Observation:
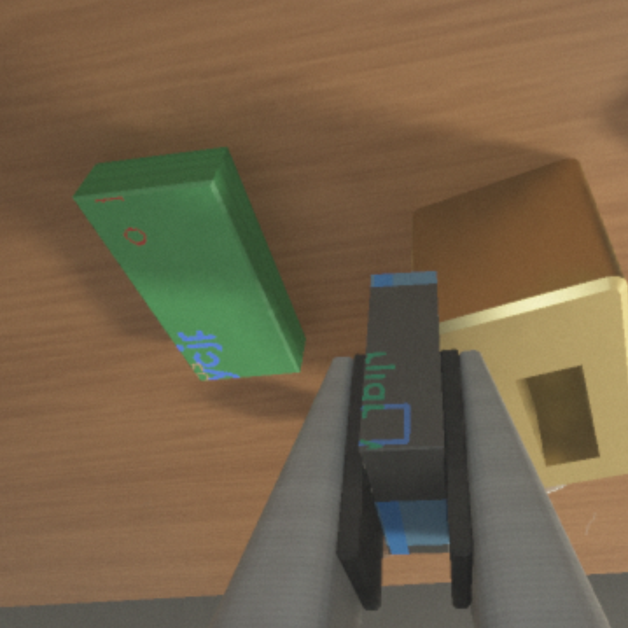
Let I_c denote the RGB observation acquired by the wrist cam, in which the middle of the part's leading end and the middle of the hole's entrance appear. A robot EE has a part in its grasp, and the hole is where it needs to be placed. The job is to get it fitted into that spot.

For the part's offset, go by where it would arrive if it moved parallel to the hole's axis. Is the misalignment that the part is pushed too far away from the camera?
No
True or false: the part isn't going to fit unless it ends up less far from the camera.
False
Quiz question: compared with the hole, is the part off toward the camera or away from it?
Toward it
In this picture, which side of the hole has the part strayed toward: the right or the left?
It has strayed toward the left.
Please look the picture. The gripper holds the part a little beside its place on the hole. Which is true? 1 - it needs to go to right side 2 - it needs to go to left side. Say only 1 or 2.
1
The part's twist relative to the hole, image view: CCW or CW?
CW
